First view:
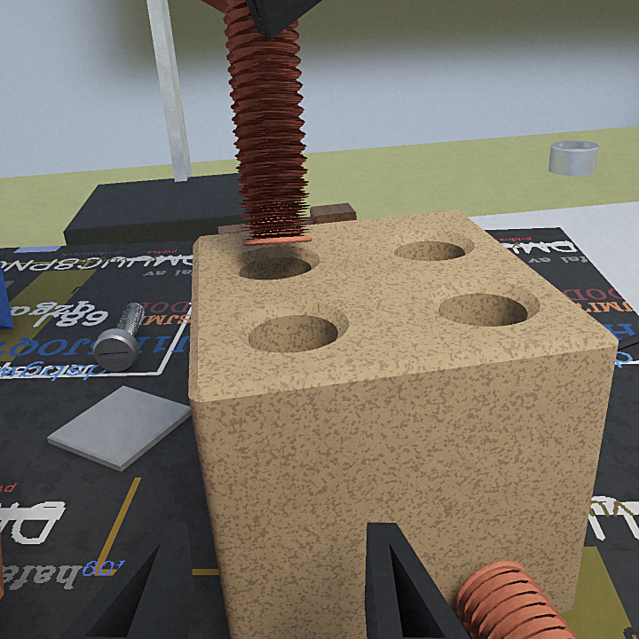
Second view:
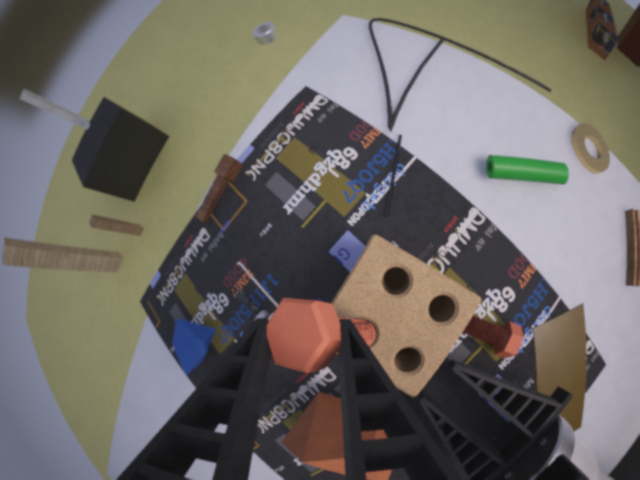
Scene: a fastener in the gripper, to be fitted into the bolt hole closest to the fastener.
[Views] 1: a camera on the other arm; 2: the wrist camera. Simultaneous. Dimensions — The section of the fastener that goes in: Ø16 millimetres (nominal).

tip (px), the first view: (277, 244)
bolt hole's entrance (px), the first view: (274, 262)
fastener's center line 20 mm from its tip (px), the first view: (270, 151)
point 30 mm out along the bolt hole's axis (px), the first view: (261, 123)
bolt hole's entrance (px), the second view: (362, 333)
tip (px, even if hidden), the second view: (362, 333)
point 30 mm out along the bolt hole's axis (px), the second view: (355, 348)
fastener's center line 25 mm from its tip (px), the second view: (343, 334)
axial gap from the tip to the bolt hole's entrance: 4 mm
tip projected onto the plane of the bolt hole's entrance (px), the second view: (363, 332)
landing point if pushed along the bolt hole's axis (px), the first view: (279, 261)
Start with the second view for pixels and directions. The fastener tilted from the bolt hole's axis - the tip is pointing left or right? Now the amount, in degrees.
15° right
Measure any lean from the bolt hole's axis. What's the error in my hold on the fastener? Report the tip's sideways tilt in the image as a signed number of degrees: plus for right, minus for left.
15°
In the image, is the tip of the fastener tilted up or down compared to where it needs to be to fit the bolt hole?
down
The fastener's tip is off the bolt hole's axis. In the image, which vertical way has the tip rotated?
Down
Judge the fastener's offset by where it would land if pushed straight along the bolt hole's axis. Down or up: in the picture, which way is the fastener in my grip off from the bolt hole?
up
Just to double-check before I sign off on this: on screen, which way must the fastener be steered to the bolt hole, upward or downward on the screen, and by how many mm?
Downward, 1 mm
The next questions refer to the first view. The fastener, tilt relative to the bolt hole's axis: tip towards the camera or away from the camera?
towards
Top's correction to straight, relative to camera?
20° toward the camera.
